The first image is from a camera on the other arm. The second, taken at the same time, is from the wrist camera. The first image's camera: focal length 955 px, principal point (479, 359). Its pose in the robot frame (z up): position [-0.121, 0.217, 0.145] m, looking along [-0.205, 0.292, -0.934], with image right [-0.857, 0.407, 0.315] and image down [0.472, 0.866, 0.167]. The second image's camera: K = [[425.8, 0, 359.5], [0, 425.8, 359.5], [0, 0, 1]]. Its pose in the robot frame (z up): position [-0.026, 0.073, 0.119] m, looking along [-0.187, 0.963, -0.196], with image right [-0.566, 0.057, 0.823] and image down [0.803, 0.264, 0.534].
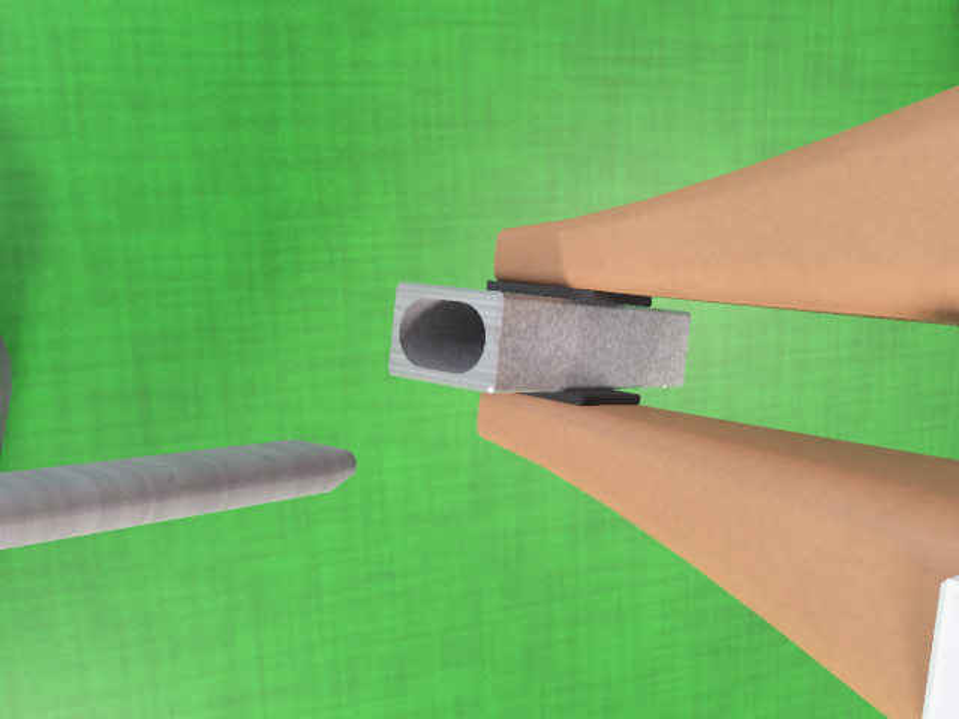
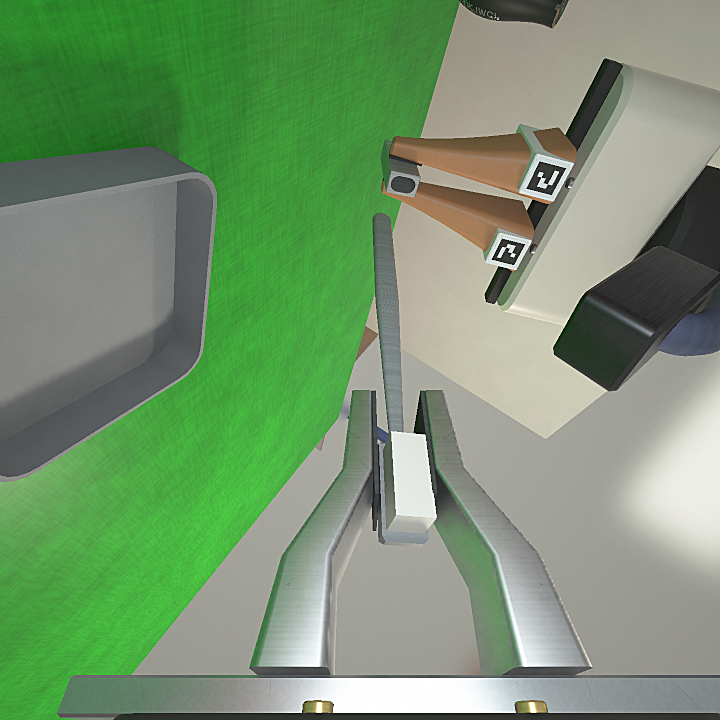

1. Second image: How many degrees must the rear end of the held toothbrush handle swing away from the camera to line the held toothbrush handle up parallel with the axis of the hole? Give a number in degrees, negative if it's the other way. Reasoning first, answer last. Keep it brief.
Leading end at (381, 215)
50 mm back along its center line: (385, 280)
If it were straight, that would be at (389, 276)
The difference has a component of 2.7 px away from the camera
At about 2.15 px/mm, that's 2.7 / 2.15 = 1.3 mm
Its rear end leans asin(1.3 / 50) = 1° that way, so its leading end points towards the camera
Final answer: -1
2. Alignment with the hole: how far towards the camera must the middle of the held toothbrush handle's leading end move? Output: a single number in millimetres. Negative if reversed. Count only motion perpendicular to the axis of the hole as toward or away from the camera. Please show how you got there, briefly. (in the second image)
The second image: leading end at (381, 215), hole at (403, 184)
The first image: leading end at (339, 461), hole at (441, 335)
Let g be the gap along the axis, d the offset away from the second image's camera, and s the offset to the right in the second image
s ≈ -12.3 mm
In the second image it looks 10.1 mm out along the axis: 0.41 g + 0.91 d + 0.07 s = 10.1
In the first image it looks 9.8 mm out along the axis: 0.65 g - 0.26 d - 0.71 s = 9.8
Solving: g = 5.5 mm, d = 9.6 mm
Final answer: 9.6
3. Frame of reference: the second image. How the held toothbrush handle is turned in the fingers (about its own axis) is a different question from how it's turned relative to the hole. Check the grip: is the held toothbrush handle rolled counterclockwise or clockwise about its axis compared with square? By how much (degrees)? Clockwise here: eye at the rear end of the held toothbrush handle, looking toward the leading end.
11° clockwise
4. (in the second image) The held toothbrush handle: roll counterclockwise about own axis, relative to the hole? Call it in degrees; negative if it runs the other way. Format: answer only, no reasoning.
1
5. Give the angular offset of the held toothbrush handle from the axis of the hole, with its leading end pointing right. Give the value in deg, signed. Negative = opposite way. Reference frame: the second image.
2
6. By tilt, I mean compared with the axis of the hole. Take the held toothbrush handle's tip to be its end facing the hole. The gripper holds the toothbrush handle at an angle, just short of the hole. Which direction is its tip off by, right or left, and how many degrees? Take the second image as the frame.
Right, 2 degrees
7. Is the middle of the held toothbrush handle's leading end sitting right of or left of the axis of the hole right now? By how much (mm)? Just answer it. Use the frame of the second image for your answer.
12.3 mm left
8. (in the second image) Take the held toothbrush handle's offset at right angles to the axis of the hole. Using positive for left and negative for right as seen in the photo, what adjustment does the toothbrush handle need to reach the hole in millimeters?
-12.3 mm
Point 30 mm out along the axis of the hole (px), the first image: (184, 324)
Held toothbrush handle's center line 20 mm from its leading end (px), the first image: (164, 486)
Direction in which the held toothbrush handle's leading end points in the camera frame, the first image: [0.64, -0.03, 0.77]
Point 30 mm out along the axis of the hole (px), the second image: (410, 215)
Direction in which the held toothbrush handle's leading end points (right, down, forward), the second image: [0.00, -0.73, 0.68]
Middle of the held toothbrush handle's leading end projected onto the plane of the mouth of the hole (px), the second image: (380, 210)
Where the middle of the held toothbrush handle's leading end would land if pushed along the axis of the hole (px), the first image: (376, 457)
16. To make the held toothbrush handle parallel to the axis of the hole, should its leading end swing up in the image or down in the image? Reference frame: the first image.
Down
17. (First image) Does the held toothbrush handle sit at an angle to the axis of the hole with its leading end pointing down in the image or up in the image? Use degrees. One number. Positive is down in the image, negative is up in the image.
-2
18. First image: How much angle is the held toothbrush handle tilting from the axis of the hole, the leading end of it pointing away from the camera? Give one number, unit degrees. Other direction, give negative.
-1
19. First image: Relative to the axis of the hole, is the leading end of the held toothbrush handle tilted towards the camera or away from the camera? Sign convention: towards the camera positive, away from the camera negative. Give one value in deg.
1
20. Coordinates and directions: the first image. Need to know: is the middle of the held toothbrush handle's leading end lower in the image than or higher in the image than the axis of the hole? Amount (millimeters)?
12.4 mm lower
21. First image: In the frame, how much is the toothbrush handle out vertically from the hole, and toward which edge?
12.4 mm, toward the bottom edge
